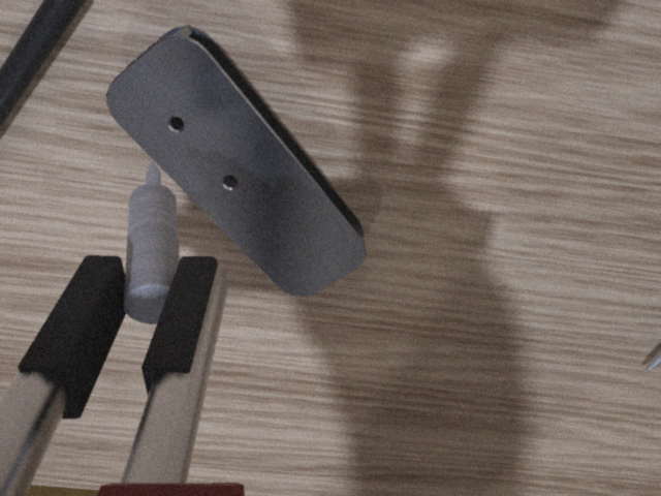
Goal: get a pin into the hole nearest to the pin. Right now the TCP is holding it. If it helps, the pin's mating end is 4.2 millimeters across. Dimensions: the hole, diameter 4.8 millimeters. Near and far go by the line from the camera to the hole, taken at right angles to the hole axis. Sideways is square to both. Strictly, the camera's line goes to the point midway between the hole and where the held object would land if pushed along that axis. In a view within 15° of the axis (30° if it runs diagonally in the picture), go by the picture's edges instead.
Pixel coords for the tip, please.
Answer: [153, 162]
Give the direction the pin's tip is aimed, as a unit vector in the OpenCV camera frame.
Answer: [-0.23, -0.64, 0.73]
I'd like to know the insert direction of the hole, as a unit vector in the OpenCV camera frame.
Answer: [-0.02, -0.55, 0.84]
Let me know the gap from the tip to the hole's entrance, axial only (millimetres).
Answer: 23.8
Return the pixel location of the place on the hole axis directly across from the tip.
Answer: [160, 152]
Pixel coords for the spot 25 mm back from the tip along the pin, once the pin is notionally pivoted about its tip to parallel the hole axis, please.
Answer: [130, 201]
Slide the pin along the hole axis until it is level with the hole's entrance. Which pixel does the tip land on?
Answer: [169, 133]
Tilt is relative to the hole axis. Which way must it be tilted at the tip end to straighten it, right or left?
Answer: right
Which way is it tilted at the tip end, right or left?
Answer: left
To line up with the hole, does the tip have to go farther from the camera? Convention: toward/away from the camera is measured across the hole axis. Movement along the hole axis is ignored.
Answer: No
